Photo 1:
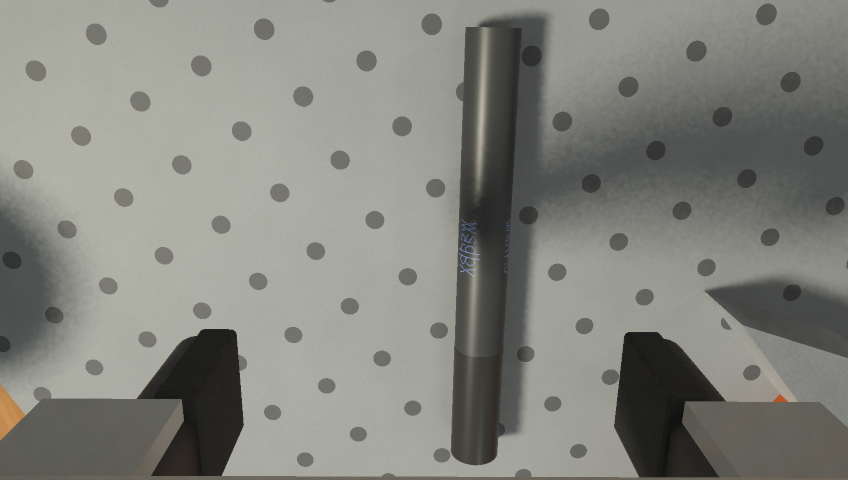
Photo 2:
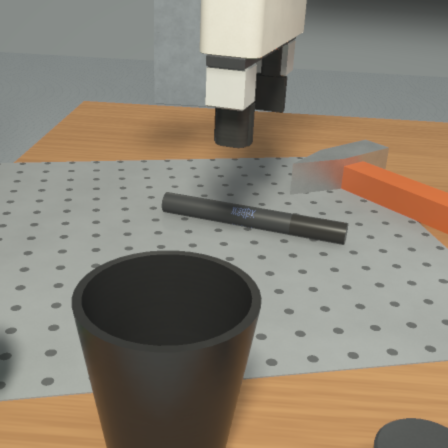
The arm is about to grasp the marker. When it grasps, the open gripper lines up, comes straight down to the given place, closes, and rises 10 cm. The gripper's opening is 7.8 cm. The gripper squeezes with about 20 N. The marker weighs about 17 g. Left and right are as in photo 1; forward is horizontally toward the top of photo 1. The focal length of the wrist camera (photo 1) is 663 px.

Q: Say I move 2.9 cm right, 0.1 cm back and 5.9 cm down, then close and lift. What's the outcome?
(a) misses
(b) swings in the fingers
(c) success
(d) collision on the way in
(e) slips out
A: a
